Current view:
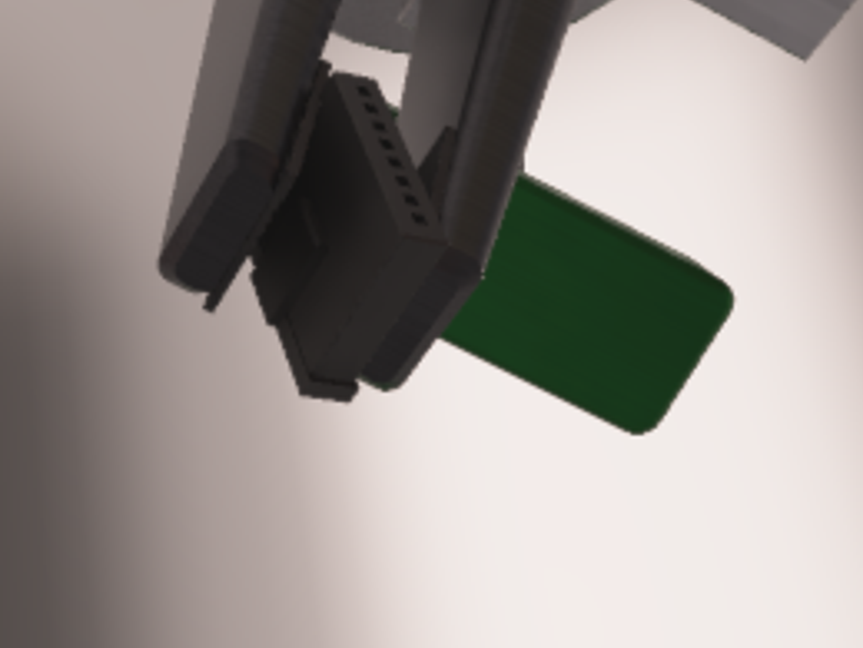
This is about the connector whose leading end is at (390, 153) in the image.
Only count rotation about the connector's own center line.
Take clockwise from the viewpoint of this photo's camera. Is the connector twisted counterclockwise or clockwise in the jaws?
Counterclockwise
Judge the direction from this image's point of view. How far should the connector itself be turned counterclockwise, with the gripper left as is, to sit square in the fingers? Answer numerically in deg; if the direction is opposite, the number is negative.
-27.1
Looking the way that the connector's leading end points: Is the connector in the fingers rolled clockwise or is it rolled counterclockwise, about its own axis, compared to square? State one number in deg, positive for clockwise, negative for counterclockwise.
27.1
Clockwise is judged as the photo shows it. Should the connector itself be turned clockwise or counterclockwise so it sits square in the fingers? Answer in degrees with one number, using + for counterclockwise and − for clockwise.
-27.1
